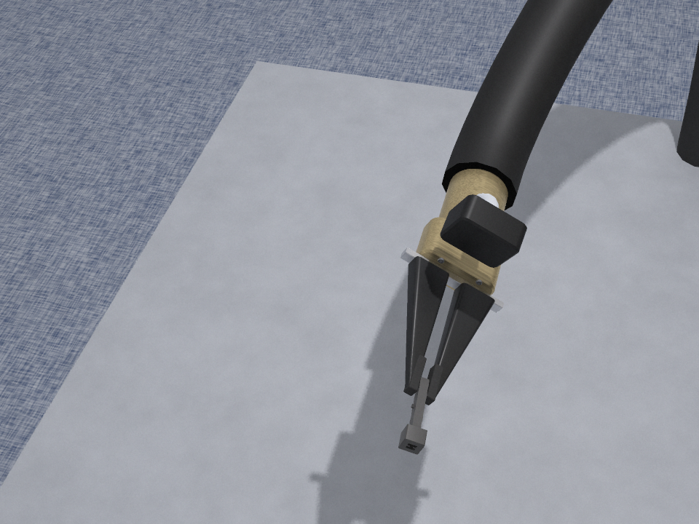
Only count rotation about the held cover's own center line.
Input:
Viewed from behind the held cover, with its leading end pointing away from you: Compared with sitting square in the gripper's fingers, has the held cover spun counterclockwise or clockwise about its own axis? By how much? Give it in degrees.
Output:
clockwise, 9°
